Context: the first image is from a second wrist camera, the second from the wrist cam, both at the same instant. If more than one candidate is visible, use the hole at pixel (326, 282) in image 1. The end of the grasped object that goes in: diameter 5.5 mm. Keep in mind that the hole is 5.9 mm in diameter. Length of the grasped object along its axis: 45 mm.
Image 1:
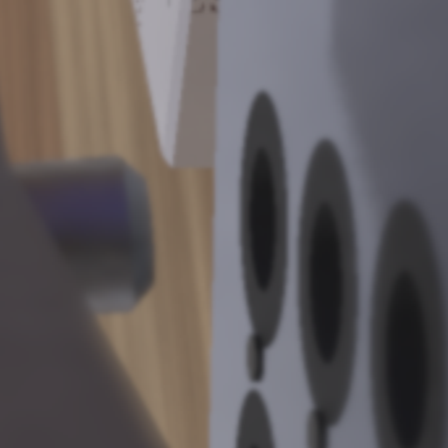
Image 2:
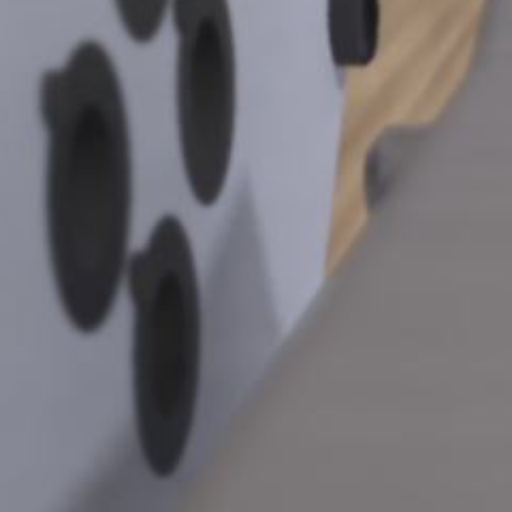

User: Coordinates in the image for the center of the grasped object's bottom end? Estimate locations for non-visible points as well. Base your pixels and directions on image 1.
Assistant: (147, 231)
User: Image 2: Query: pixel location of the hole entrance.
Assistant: (207, 85)
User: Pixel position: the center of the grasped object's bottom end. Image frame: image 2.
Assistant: (373, 189)
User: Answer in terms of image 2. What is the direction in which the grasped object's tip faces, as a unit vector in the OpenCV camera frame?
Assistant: [-1.00, 0.08, 0.02]
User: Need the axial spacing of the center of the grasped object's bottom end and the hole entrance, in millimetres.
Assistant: 7.1 mm
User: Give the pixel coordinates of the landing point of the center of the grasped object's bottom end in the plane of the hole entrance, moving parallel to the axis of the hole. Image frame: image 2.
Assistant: (208, 191)
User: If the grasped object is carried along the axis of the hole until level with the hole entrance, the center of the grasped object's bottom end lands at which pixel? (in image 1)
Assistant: (351, 230)
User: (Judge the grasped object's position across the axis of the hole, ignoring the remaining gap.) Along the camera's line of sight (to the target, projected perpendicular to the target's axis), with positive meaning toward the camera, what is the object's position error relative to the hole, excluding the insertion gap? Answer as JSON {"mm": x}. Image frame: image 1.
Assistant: {"mm": 4.2}
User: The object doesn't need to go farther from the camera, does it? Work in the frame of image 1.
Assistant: Yes, it does.
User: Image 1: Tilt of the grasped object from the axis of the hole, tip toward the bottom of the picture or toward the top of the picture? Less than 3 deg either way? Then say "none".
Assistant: up
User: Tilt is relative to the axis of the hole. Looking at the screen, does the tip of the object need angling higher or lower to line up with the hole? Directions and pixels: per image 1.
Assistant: Lower
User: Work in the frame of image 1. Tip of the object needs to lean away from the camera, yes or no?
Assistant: Yes
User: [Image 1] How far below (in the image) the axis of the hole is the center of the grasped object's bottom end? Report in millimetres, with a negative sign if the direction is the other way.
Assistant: -1.9
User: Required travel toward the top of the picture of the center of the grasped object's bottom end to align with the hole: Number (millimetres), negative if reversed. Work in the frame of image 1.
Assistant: -1.9
